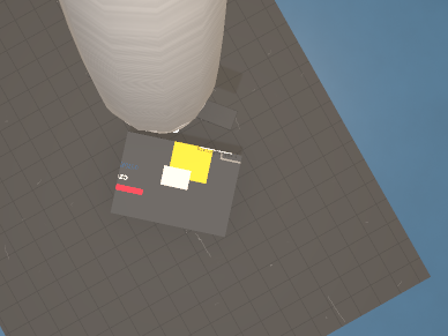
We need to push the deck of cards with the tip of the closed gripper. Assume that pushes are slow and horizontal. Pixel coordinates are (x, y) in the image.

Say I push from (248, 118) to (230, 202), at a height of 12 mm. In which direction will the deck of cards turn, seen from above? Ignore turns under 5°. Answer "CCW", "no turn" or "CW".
CW
